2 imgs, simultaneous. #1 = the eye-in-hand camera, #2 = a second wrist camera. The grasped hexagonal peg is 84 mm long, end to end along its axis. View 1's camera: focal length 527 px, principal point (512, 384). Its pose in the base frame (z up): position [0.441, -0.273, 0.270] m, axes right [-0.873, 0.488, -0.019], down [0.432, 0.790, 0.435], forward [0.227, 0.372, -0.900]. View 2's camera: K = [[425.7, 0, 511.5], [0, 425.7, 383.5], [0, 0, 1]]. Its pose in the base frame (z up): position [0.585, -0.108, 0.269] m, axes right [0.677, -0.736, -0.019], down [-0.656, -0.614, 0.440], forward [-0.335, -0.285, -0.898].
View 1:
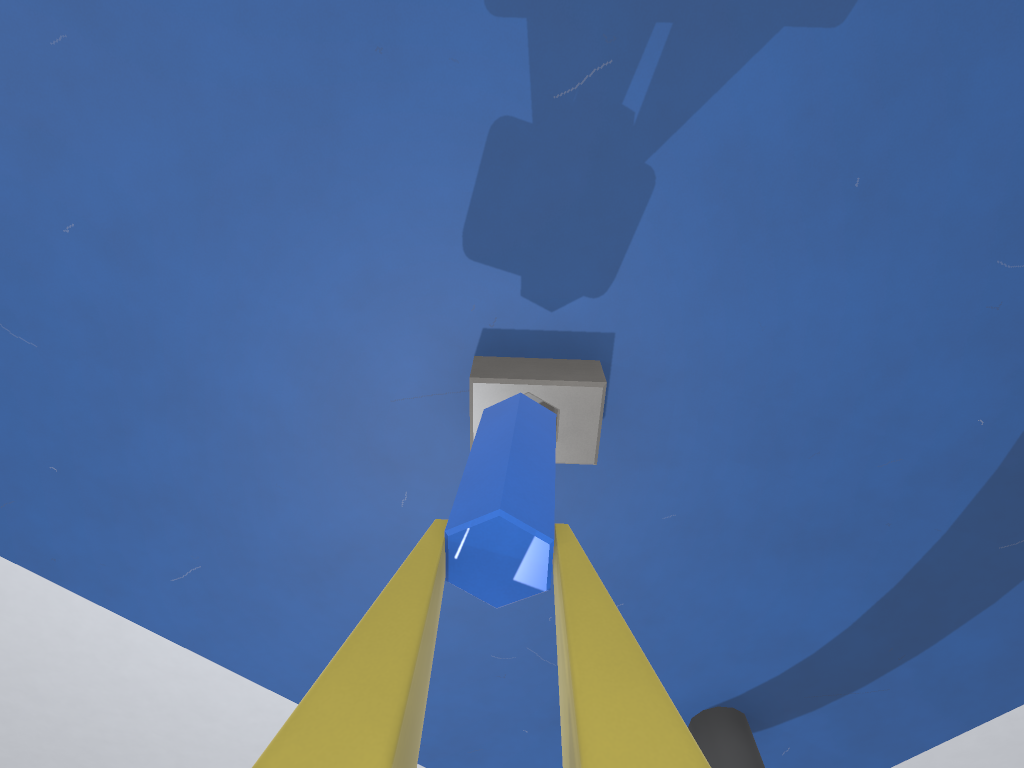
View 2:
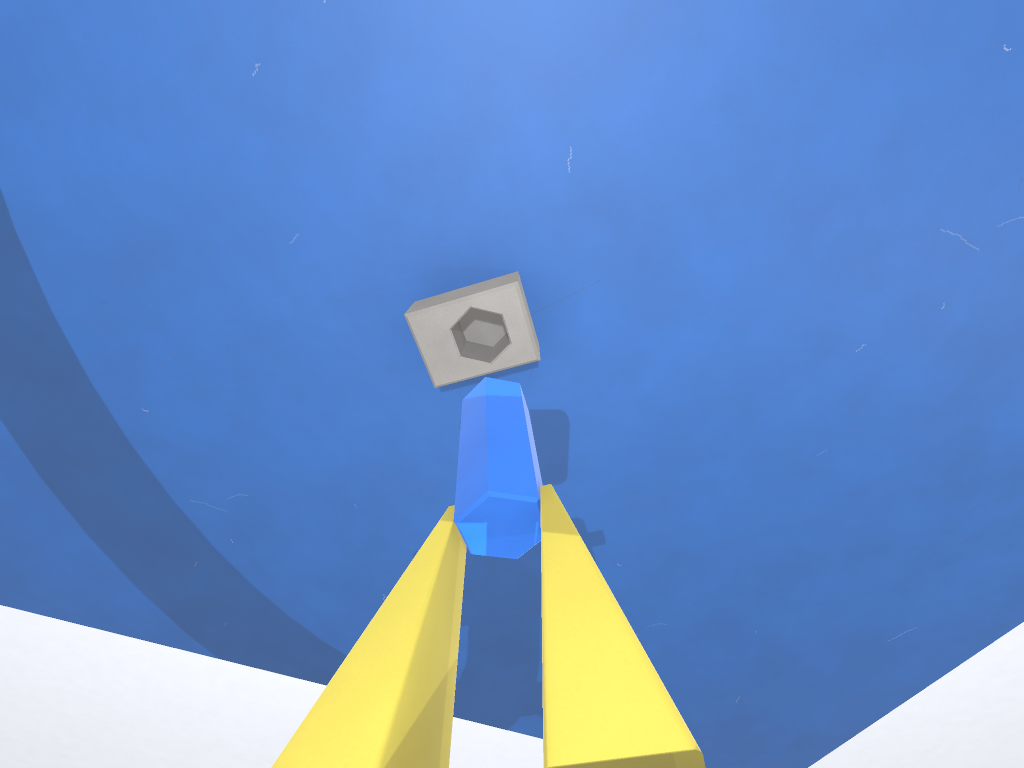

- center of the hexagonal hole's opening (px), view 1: (526, 424)
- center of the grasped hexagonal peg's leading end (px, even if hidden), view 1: (519, 429)
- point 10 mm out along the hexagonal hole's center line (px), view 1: (527, 434)
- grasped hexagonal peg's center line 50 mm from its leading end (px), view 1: (508, 495)
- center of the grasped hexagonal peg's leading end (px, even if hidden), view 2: (496, 404)
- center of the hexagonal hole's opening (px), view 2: (480, 336)
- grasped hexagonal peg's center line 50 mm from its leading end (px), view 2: (499, 466)
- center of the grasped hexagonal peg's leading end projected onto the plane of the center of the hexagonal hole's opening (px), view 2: (499, 369)
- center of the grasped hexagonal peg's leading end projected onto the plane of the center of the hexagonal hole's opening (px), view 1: (519, 384)

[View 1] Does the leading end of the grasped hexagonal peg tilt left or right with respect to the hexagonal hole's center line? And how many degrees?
right, 4 degrees

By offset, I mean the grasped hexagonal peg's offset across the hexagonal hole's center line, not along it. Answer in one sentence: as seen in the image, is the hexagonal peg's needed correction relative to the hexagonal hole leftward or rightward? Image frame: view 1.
Its needed correction is rightward.

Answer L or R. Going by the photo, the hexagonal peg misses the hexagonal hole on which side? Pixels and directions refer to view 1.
L

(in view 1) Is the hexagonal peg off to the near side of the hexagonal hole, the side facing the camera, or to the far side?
near

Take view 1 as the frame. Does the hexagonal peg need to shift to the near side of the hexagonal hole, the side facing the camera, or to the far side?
far

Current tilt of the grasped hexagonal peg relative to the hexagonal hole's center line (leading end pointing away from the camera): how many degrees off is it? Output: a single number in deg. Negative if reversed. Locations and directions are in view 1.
4

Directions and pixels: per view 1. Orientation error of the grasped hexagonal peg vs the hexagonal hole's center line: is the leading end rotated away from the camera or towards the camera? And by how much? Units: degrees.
away, 4 degrees

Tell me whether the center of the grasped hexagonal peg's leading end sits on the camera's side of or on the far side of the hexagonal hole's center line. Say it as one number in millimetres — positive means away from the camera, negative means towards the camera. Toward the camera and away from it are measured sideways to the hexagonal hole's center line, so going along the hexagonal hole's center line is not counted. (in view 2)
18.9
